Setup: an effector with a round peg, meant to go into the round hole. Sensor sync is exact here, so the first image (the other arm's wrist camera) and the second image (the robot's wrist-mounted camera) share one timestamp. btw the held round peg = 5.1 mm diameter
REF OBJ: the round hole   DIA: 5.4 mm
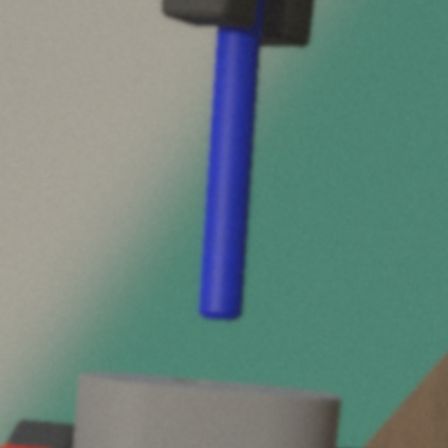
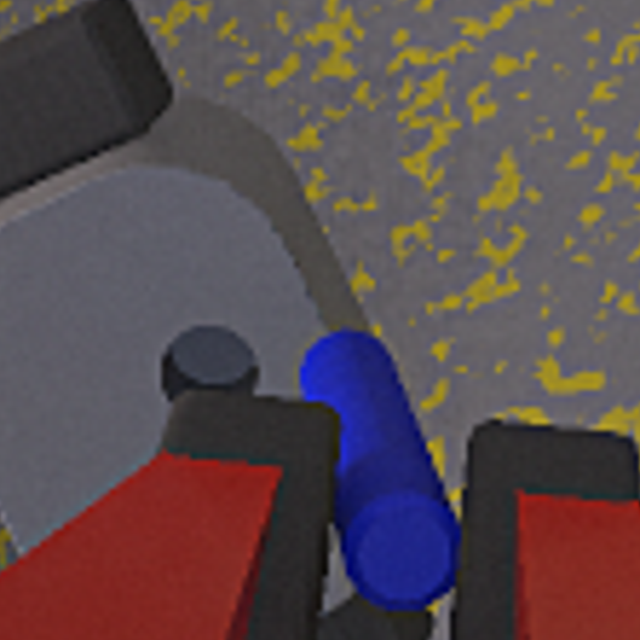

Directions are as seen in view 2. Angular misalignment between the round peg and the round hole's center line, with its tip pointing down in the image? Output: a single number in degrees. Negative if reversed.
3
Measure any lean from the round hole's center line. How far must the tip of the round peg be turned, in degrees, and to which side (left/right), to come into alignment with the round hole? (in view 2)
3 degrees, right
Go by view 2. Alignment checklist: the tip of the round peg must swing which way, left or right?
right
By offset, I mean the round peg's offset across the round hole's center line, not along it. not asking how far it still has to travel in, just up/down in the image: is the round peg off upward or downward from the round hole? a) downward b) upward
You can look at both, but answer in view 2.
b
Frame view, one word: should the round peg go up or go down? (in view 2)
down
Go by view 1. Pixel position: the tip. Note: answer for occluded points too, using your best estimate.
[220, 319]
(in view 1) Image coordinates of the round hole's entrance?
[197, 381]
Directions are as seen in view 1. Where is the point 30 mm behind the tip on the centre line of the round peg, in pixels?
[237, 50]
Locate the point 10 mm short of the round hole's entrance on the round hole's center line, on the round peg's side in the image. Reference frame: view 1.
[205, 289]
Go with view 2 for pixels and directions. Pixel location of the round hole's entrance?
[209, 373]
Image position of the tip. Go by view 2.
[347, 375]
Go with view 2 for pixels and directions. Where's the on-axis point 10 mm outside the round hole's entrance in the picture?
[202, 418]
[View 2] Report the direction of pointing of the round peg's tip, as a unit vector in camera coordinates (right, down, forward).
[-0.04, -0.23, 0.97]
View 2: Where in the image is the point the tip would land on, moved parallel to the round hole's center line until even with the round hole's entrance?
[346, 345]
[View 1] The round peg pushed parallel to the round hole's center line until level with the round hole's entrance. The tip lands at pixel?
[214, 380]
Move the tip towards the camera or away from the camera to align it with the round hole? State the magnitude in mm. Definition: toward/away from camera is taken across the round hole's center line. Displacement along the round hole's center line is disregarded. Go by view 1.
towards, 7.4 mm
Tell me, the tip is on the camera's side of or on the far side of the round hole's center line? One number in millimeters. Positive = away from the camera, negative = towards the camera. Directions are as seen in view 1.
7.4
